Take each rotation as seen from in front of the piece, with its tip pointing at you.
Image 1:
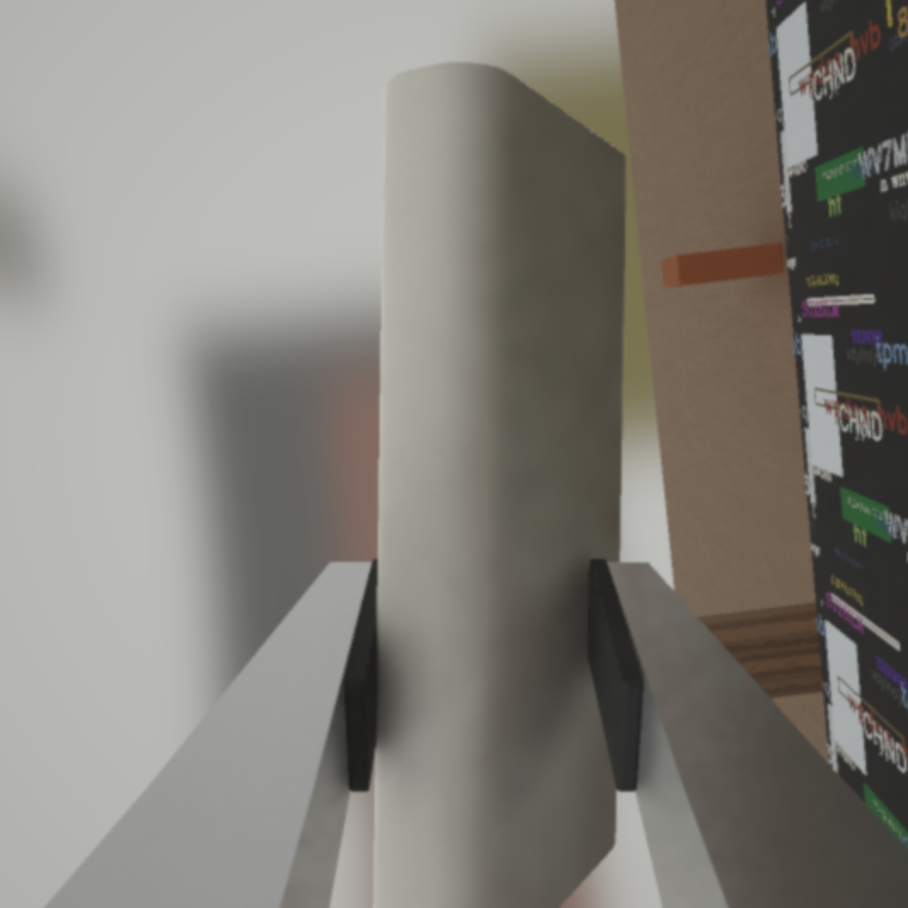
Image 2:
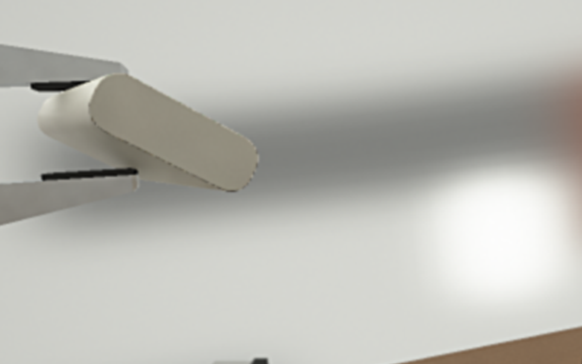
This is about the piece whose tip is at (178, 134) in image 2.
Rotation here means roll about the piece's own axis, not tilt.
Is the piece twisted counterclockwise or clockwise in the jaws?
Clockwise
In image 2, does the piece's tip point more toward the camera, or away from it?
Toward
